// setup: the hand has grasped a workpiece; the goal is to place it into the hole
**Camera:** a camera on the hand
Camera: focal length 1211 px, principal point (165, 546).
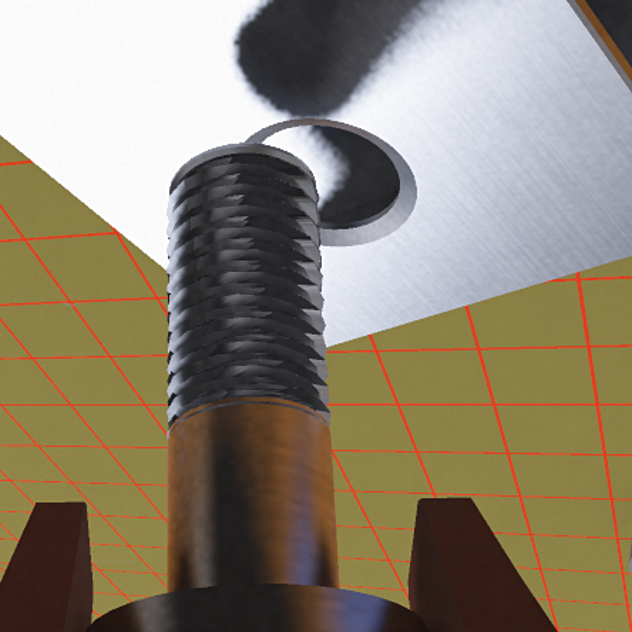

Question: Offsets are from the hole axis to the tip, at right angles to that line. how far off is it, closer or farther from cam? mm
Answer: closer, 7.1 mm

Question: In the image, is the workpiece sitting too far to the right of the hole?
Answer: No

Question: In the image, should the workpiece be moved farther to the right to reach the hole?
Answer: Yes

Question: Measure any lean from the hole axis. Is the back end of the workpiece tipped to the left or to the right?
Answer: right

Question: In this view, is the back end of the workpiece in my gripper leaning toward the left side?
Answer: No

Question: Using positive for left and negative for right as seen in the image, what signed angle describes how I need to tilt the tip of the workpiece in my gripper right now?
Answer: -13°
